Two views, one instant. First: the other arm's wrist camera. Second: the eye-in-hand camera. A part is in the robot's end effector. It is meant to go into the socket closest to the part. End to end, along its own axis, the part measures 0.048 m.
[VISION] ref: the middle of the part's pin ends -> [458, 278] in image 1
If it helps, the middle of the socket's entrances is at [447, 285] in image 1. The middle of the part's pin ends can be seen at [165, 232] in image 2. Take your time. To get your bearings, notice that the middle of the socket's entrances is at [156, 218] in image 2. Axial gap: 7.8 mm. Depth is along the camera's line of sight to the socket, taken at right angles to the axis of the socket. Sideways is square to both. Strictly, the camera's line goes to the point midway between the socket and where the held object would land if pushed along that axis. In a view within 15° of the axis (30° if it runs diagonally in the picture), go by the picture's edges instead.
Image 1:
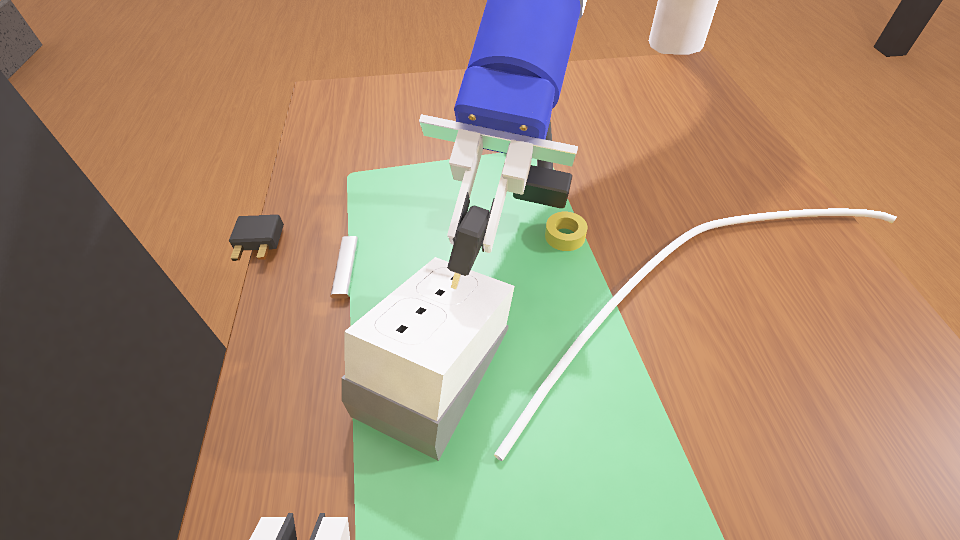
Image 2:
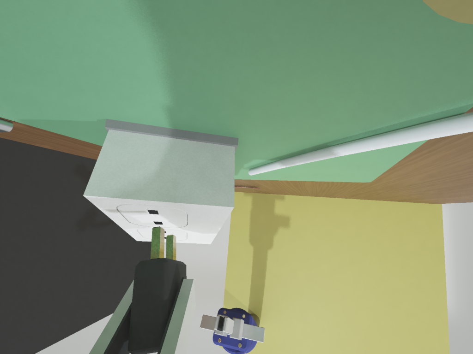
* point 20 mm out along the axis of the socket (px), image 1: [450, 260]
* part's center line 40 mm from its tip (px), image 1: [472, 228]
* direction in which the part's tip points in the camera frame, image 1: [-0.25, 0.79, 0.55]
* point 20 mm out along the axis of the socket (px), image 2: [148, 255]
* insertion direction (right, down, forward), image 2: [0.00, -0.88, 0.47]
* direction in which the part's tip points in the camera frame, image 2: [-0.12, -0.89, 0.43]
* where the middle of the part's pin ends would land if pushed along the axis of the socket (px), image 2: [168, 218]
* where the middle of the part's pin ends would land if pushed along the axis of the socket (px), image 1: [457, 287]

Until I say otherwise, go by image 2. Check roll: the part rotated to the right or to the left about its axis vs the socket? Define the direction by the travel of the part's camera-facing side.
left

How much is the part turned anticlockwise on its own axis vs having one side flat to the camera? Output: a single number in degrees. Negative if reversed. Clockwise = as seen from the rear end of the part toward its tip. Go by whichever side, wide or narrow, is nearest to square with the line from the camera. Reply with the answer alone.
+18

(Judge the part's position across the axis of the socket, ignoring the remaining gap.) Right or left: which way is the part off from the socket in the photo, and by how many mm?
Right, 6 mm

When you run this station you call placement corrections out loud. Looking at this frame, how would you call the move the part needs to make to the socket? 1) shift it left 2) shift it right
1

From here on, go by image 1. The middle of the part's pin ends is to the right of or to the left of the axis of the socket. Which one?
right

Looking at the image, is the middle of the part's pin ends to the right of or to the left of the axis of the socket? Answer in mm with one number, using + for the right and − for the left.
+7
